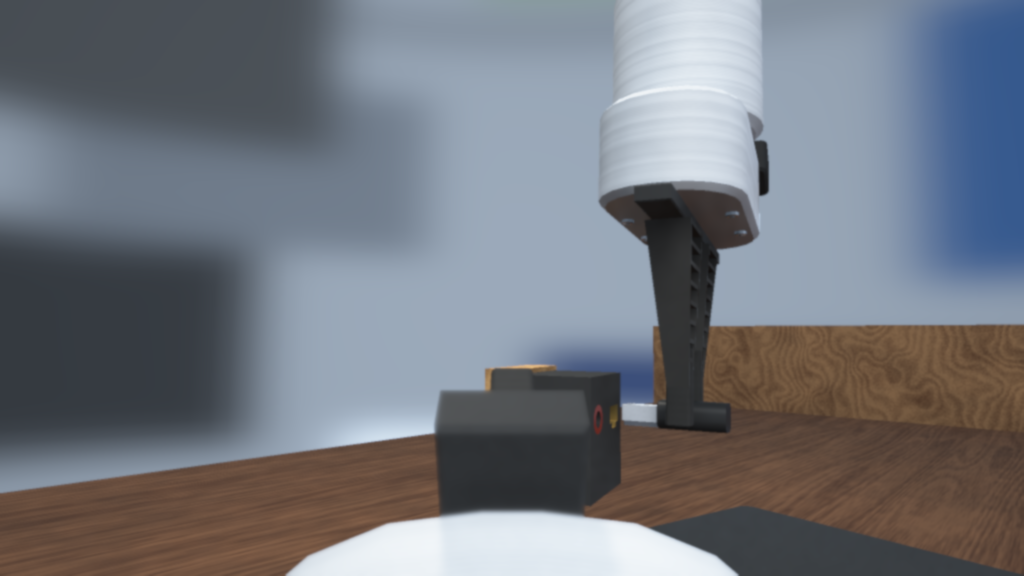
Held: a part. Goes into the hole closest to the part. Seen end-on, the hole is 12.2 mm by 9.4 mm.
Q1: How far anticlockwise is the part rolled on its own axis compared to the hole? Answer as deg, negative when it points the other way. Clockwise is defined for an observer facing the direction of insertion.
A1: -3.4
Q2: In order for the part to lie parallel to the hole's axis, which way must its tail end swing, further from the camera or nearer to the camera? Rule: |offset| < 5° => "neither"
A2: neither
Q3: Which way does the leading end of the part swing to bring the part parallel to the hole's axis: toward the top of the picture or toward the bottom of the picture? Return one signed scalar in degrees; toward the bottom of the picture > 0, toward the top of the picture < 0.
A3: 0.1
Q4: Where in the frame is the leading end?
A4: (625, 411)
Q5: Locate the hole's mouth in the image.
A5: (613, 413)
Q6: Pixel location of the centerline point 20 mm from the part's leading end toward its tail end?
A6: (672, 414)
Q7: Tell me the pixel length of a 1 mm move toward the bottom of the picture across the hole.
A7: 2.3
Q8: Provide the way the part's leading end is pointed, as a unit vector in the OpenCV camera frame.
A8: [-0.90, 0.02, 0.44]
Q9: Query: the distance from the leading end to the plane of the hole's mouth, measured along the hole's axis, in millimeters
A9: 5.2
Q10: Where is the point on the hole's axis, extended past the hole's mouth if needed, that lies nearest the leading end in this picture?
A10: (625, 414)
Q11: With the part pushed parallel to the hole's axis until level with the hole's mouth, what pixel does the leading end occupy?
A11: (613, 410)
